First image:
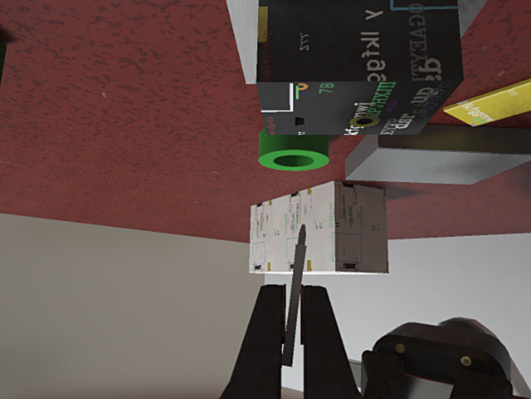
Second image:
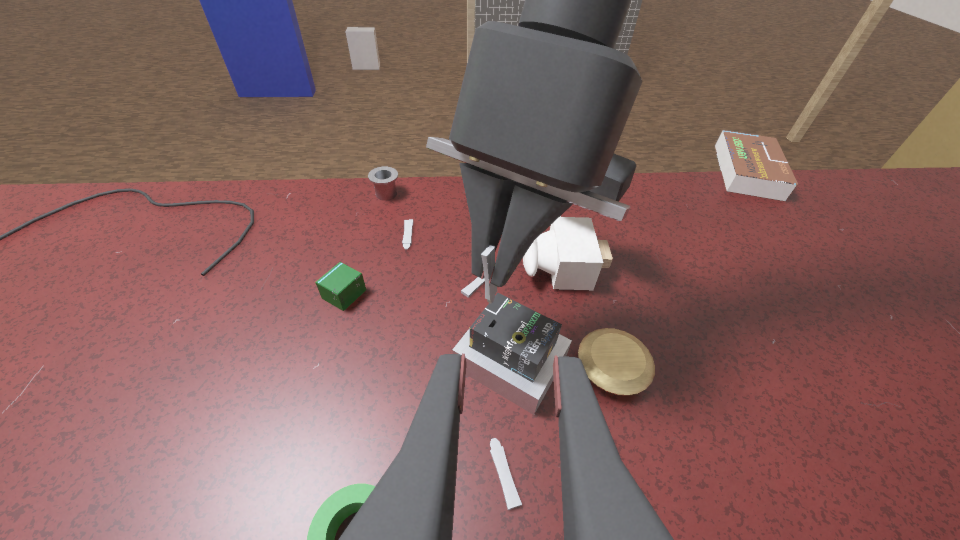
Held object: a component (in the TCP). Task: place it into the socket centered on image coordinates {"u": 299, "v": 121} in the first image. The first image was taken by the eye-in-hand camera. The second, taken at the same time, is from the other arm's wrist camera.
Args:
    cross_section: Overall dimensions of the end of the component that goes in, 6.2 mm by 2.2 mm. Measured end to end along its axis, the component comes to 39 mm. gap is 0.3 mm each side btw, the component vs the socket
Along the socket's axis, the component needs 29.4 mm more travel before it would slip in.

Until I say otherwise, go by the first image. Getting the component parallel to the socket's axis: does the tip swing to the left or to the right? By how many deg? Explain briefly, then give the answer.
Tip at [303, 224]
30 mm back along its center line: [290, 330]
If it were straight, that would be at [303, 331]
The difference has a component of 12.5 px to the left
At about 3.59 px/mm, that's 12.5 / 3.59 = 3.5 mm
Its rear end leans asin(3.5 / 30) = 7° that way, so its tip points to the right
=> Left, 7°
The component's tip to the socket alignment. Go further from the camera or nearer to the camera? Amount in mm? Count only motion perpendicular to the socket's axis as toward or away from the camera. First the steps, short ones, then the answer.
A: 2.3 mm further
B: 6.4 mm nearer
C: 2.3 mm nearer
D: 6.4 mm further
The first image: tip at [303, 224], socket at [299, 121]
The second image: tip at [491, 302], socket at [493, 323]
Let g be the gap along the axis, d the offset away from the first image's camera, and s the offset to the right in the first image
s ≈ 1.2 mm
In the first image it looks 29.6 mm out along the axis: 0.92 g + 0.38 d = 29.6
In the second image it looks 12.0 mm out along the axis: 0.58 g - 0.73 d - 0.35 s = 12.0
Solving: g = 29.5 mm, d = 6.4 mm
=> B
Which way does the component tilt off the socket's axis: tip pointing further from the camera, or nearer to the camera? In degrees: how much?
0°
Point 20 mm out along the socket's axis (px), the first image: [299, 188]
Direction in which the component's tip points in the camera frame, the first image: [0.14, -0.97, 0.18]
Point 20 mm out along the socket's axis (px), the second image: [494, 304]
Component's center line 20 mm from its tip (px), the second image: [490, 277]
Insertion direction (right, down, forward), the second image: [-0.03, 0.69, 0.73]
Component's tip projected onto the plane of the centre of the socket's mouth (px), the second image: [489, 331]
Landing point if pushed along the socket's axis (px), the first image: [303, 129]
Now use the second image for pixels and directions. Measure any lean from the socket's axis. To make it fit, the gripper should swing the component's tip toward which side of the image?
Left
